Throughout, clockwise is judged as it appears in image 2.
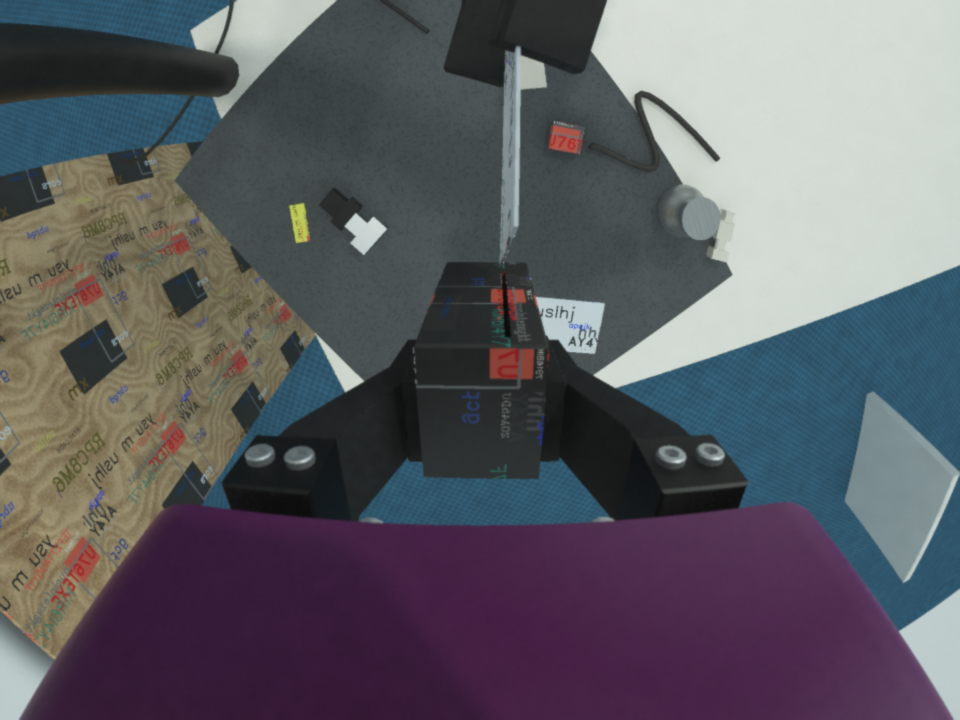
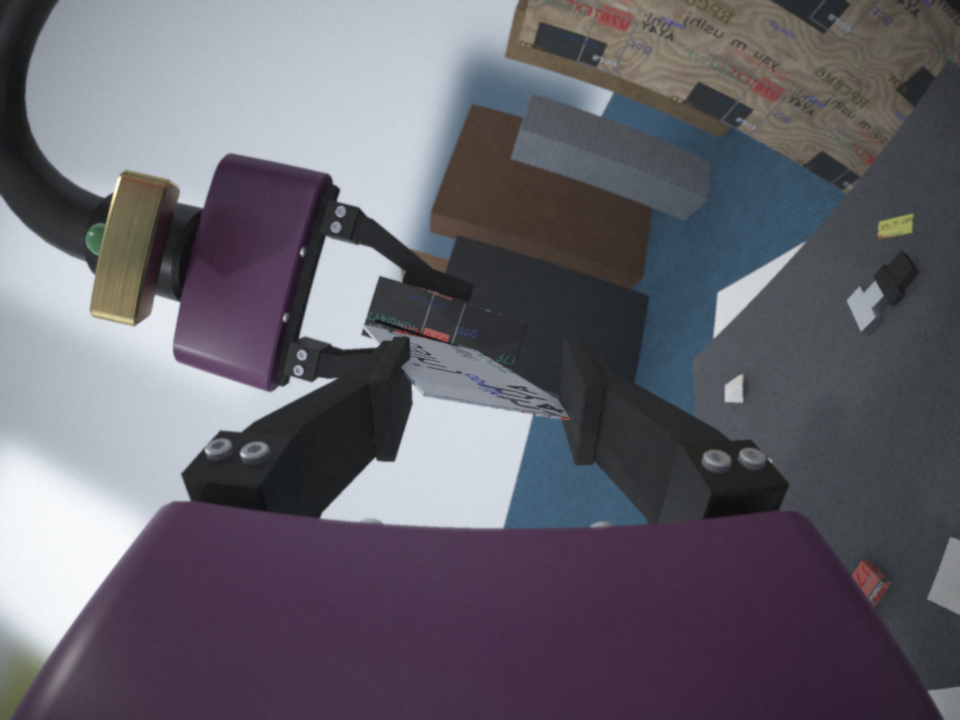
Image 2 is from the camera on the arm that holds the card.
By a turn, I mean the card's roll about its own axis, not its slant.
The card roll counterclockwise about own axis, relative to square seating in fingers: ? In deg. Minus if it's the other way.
-17
